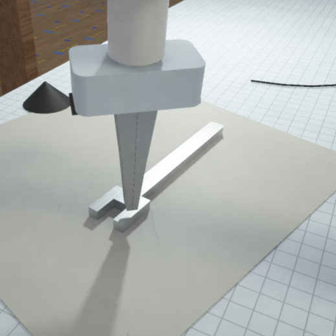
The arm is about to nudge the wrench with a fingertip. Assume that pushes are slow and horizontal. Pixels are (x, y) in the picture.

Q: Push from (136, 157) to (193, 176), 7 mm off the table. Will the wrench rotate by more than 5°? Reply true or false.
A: true
